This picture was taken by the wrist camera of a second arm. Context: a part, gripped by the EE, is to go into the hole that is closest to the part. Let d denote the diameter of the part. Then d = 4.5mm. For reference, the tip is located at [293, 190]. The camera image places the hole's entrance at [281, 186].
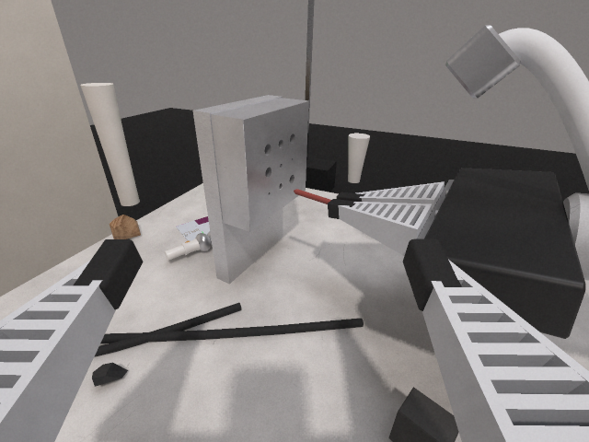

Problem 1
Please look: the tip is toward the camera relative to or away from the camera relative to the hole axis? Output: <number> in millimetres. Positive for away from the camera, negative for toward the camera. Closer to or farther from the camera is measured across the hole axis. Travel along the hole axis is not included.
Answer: 2.1
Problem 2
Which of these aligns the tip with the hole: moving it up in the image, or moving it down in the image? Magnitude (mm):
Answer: Up, 1.0 mm
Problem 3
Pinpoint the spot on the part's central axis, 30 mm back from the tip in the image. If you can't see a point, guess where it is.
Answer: [326, 201]
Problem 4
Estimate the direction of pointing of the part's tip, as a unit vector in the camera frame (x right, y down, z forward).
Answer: [-0.84, -0.31, 0.44]
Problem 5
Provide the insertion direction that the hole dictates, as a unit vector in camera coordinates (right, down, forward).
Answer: [-0.87, -0.26, 0.43]
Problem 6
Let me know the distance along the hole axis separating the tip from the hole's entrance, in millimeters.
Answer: 11.2 mm
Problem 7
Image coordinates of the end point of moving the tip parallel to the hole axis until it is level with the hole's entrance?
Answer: [282, 187]
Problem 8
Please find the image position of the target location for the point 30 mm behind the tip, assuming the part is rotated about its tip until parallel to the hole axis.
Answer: [327, 199]
